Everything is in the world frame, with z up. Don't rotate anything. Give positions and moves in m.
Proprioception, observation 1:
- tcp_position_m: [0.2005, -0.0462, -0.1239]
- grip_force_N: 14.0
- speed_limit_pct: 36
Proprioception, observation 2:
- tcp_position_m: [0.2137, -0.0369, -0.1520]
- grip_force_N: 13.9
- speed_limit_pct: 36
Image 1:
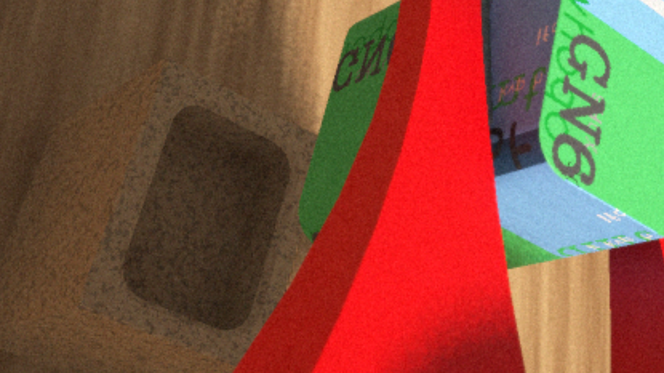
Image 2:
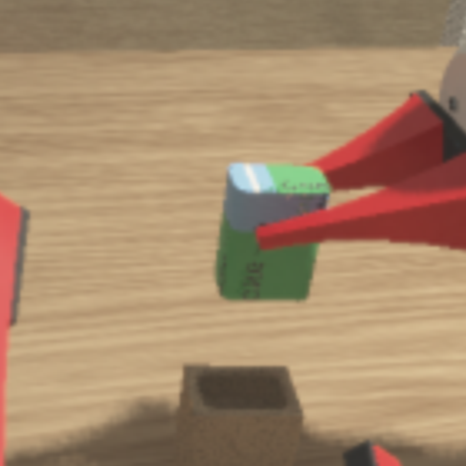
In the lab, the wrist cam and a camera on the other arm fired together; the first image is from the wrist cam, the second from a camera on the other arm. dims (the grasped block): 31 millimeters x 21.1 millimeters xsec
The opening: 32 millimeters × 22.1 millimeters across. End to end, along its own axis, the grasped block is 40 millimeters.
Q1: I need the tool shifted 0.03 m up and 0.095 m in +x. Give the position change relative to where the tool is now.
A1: [0.0950, 0.0000, 0.0300]
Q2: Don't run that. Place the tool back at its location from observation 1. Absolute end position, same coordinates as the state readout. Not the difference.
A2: [0.2005, -0.0462, -0.1239]
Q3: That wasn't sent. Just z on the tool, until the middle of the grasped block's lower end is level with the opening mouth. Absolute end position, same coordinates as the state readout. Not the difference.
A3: [0.2137, -0.0369, -0.1970]
